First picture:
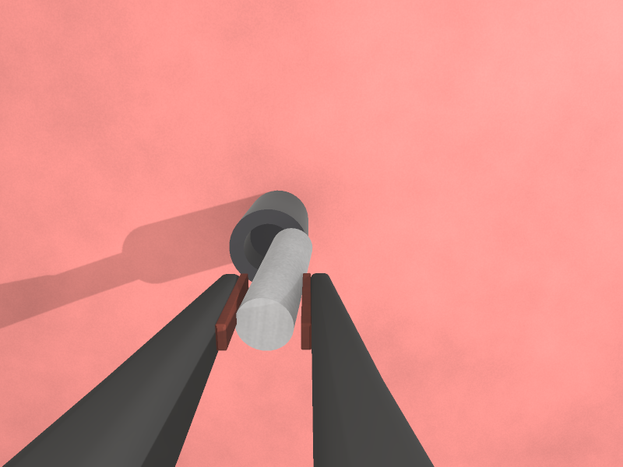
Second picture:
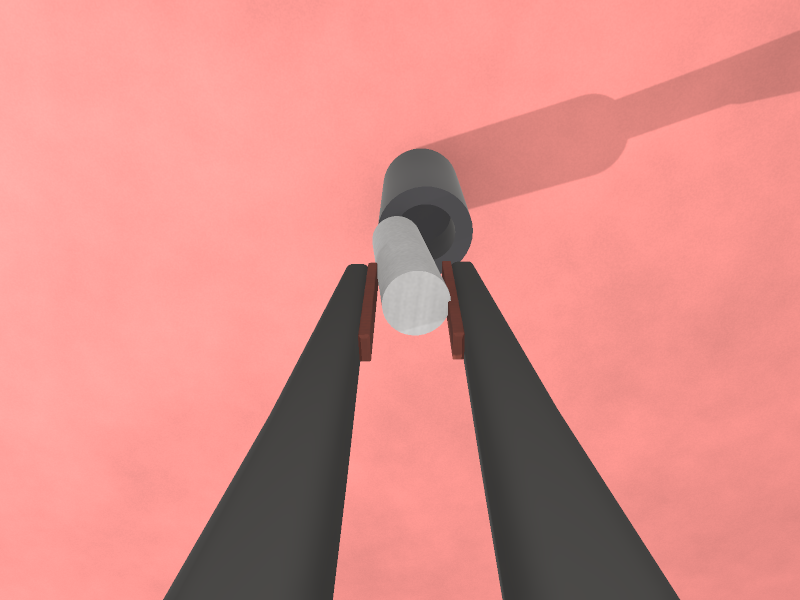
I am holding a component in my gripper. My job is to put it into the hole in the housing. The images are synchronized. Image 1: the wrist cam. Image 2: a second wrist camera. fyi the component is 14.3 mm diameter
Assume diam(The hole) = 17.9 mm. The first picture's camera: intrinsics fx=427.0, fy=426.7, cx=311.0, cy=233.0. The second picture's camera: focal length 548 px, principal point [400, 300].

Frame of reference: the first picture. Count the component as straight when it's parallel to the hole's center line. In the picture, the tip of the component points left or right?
right
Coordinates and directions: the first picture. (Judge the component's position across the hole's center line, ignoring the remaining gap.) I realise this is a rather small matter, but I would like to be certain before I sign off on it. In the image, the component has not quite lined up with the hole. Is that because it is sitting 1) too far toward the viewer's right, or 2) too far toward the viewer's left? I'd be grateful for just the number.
1
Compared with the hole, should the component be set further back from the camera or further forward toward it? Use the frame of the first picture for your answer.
Further back
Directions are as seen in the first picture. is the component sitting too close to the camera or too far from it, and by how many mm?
too close to the camera, 3 mm
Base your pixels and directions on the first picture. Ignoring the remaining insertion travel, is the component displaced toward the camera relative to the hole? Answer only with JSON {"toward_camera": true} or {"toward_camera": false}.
{"toward_camera": true}
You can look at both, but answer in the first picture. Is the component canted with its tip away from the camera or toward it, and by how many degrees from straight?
Tip toward the camera, 7°
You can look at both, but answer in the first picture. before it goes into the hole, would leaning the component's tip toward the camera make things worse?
yes
